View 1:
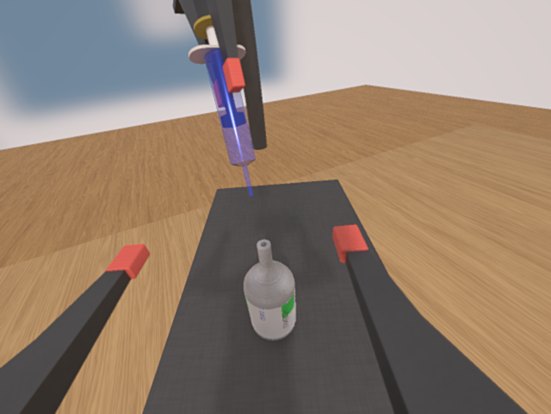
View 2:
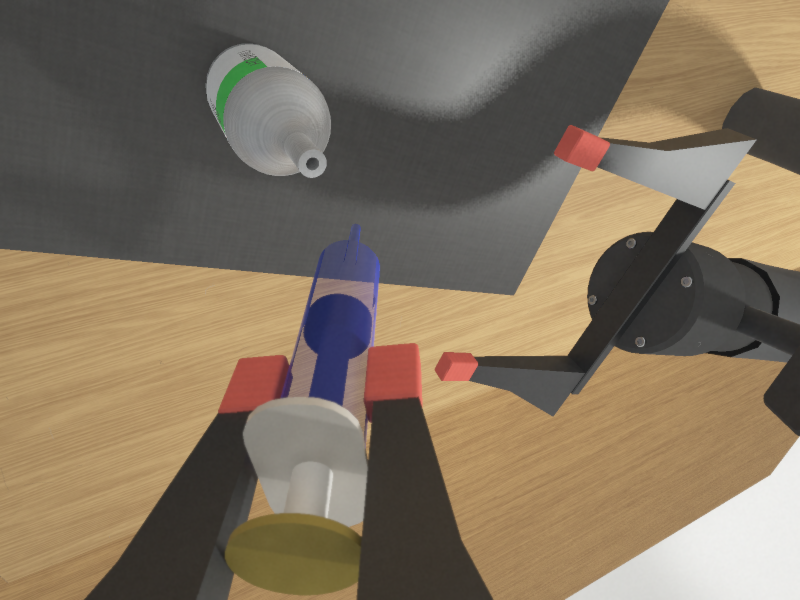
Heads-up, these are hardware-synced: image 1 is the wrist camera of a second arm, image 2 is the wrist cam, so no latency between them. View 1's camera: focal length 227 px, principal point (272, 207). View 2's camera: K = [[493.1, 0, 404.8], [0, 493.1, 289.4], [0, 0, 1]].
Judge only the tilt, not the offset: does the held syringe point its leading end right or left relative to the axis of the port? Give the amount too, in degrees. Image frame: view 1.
5 degrees right
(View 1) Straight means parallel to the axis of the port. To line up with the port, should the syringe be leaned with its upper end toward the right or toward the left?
Its upper end should be leaned toward the right.
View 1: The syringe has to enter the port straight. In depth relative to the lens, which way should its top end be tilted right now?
Toward the lens
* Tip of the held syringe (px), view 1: (251, 196)
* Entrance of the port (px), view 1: (263, 244)
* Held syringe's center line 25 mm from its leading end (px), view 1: (243, 160)
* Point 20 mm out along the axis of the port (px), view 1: (261, 226)
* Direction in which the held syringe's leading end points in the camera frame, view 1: [0.21, 0.96, 0.19]
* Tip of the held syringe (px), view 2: (356, 227)
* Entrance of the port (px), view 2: (312, 163)
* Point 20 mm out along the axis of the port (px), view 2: (328, 183)
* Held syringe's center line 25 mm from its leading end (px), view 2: (348, 268)
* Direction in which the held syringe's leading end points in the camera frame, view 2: [0.00, -0.57, 0.82]
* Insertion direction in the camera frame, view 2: [-0.43, -0.54, 0.72]
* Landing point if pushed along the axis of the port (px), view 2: (312, 173)
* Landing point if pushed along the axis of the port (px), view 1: (259, 245)
